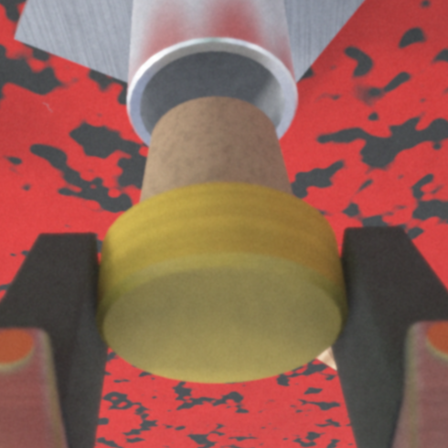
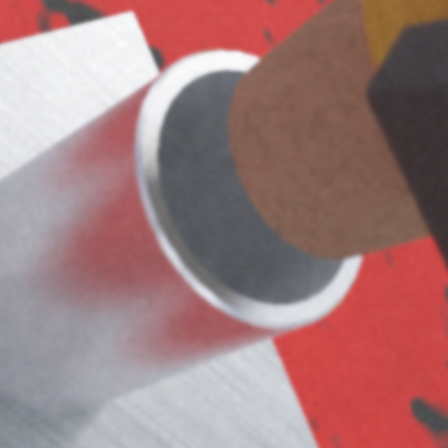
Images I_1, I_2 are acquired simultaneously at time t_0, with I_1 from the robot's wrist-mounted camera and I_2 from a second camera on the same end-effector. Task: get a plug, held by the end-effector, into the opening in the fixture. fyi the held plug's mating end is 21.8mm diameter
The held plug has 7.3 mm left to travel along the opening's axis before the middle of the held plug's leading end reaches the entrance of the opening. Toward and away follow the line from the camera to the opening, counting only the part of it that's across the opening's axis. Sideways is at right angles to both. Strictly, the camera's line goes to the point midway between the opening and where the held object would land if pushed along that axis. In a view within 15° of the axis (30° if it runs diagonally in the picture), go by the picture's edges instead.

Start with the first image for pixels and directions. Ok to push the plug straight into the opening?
Yes. It's lined up and straight, so guide it straight in.
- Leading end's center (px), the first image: (213, 145)
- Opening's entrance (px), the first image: (212, 110)
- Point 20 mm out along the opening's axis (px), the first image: (216, 211)
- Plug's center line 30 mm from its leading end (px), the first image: (221, 322)
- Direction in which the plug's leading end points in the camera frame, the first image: [-0.01, -0.81, 0.58]
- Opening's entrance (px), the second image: (258, 185)
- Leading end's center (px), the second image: (315, 154)
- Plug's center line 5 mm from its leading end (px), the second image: (359, 132)
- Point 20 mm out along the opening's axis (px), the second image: (434, 94)
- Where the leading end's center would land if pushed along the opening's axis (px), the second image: (256, 184)
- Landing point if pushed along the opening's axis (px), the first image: (212, 110)
